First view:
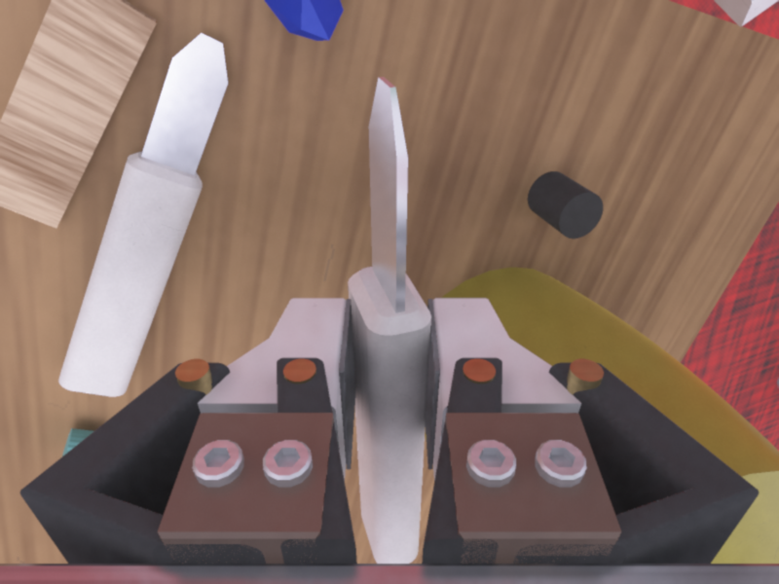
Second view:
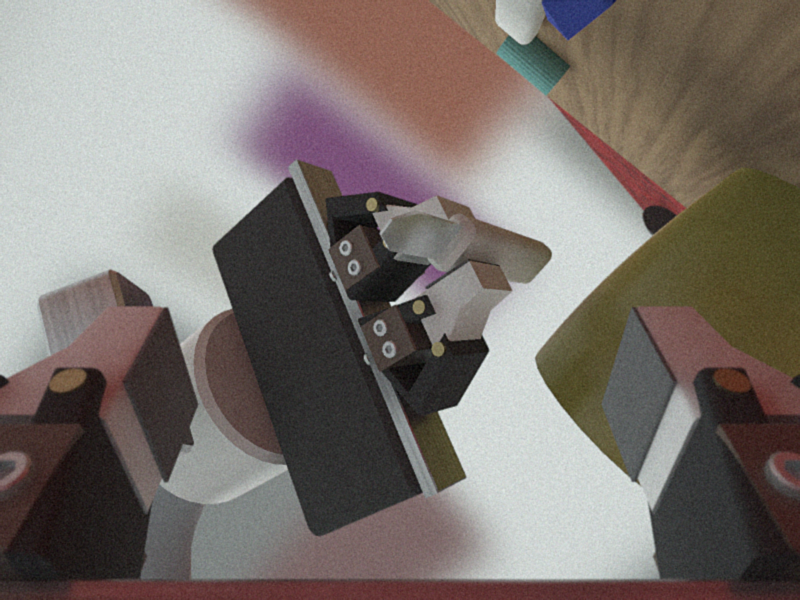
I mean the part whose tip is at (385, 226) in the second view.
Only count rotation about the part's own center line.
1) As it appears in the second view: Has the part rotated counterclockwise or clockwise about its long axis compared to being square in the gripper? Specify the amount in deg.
18° counterclockwise
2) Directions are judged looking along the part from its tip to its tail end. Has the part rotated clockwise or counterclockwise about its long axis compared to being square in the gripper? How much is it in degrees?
18° counterclockwise
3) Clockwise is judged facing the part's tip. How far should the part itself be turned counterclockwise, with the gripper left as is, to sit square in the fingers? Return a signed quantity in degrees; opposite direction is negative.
-18
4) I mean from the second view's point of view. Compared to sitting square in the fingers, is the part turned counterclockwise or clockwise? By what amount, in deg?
18° counterclockwise
